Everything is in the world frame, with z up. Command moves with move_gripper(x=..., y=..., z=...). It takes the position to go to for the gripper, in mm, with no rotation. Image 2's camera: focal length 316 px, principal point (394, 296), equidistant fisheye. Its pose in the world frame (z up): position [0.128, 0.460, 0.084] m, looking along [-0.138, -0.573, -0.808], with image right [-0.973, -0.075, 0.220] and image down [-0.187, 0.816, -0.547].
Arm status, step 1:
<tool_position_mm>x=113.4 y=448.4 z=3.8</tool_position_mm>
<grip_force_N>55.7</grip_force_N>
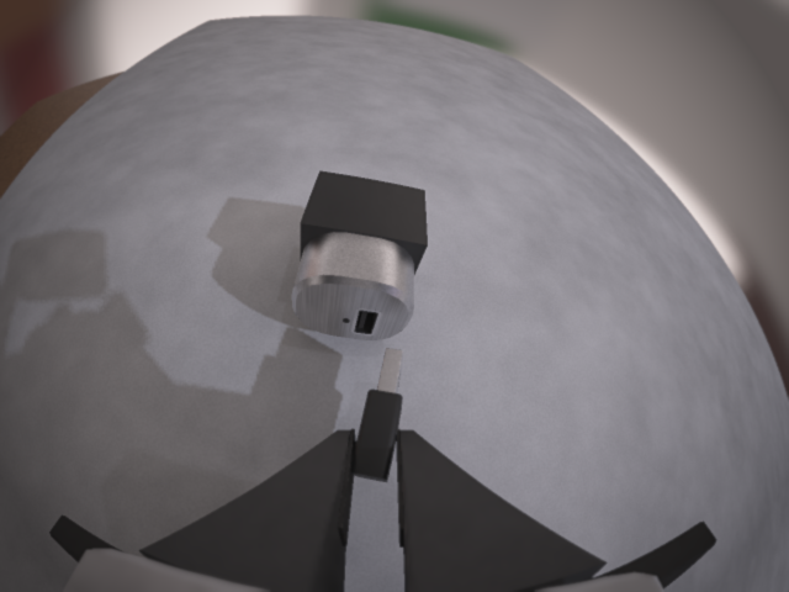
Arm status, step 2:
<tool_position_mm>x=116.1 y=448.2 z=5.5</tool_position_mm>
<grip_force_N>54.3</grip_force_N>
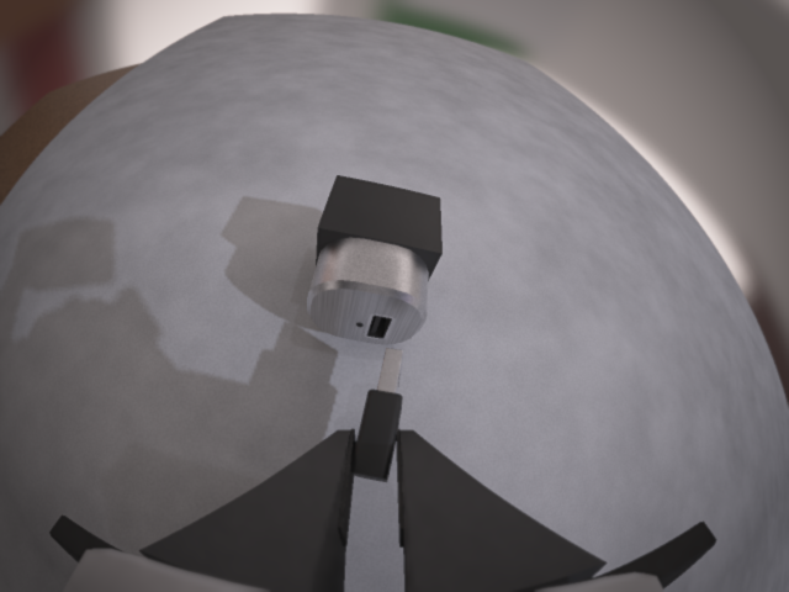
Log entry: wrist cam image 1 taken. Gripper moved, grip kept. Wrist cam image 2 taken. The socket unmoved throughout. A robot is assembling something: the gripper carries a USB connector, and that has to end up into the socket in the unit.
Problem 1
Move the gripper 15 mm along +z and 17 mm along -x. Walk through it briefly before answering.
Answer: Now at x=116.1 y=448.2 z=5.5
Move by x=-17.0 y=0.0 z=15.0
x: 116.1 - 17.0 = 99.1
y: 448.2 + 0.0 = 448.2
z: 5.5 + 15.0 = 20.5
Answer: move_gripper(x=99.1, y=448.2, z=20.5)
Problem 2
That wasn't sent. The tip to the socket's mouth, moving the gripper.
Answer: move_gripper(x=121.1, y=438.9, z=4.1)
